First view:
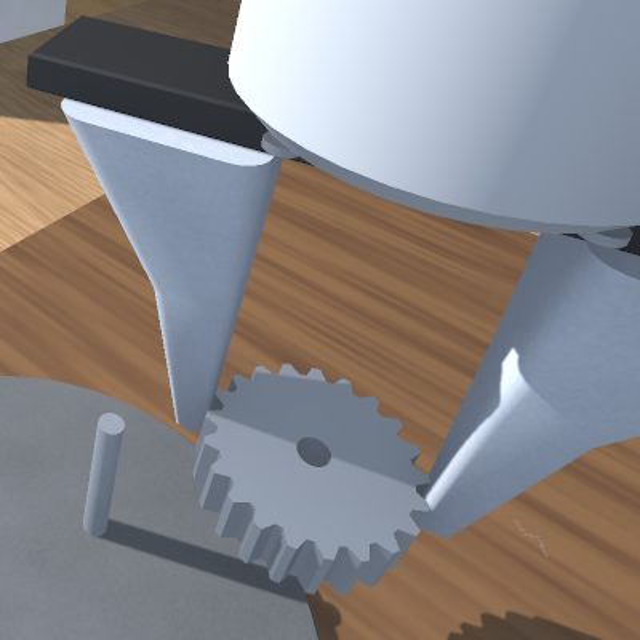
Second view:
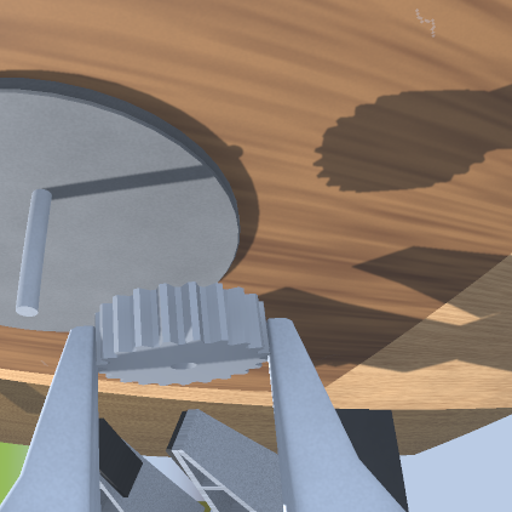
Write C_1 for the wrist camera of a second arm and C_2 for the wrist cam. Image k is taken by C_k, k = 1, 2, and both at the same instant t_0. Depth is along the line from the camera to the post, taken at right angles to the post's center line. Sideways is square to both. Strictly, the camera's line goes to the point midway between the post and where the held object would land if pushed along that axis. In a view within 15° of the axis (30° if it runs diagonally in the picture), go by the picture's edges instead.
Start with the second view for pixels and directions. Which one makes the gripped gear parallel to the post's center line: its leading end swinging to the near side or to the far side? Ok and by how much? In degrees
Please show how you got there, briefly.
Leading end at (179, 315)
10 mm back along its center line: (183, 359)
If it were straight, that would be at (181, 357)
The difference has a component of 1.8 px to the far side
At about 1.84 px/mm, that's 1.8 / 1.84 = 1.0 mm
Its rear end leans asin(1.0 / 10) = 6° that way, so its leading end points to the near side
So: Far side, 6°
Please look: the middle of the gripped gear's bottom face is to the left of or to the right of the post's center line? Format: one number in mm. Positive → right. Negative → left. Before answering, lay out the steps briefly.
Leading end at (179, 315), post at (26, 311)
Gap along the axis ≈ 2.2 mm
Pushed straight on, it lands at (179, 305)
Its miss has a component of 153.2 px right
Scale that way ≈ 4.49 px/mm
Offset = 153.2 / 4.49 = 34.1 mm
So: +34.1
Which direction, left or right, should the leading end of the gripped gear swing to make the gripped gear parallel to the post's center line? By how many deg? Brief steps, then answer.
Leading end at (179, 315)
10 mm back along its center line: (183, 359)
If it were straight, that would be at (181, 357)
The difference has a component of 2.5 px right
At about 4.7 px/mm, that's 2.5 / 4.7 = 0.5 mm
Its rear end leans asin(0.5 / 10) = 3° that way, so its leading end points left
So: Right, 3°
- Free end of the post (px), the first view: (111, 423)
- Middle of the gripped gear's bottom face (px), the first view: (296, 487)
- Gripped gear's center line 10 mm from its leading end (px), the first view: (311, 456)
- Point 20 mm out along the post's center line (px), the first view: (123, 349)
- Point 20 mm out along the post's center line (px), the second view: (19, 396)
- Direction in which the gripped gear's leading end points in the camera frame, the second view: [-0.11, -0.87, 0.48]
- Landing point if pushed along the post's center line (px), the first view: (294, 495)
